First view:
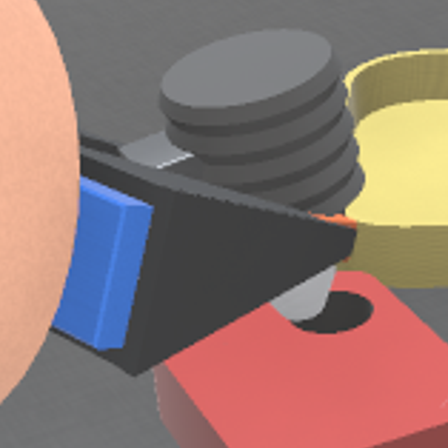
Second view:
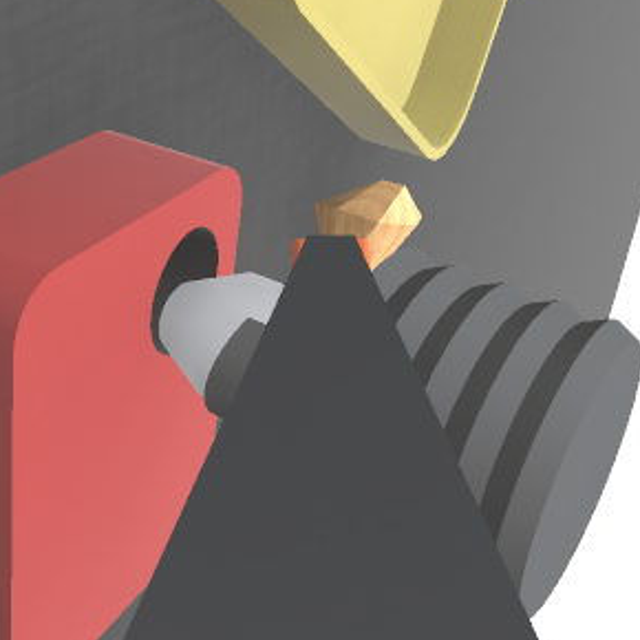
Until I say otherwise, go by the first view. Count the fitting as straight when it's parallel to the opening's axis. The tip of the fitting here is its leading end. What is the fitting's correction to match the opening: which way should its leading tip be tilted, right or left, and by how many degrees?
Left, 6.5 degrees
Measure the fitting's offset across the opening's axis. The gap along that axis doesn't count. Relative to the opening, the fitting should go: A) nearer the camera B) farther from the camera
B
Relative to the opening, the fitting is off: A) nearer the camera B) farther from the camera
A
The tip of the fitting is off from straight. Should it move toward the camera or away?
toward
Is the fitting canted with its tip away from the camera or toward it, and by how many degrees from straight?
Tip away from the camera, 1.6°
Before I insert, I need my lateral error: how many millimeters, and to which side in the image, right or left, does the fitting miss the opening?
5.6 mm, left
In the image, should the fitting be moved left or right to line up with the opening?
Right
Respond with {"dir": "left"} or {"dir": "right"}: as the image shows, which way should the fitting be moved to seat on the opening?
{"dir": "right"}
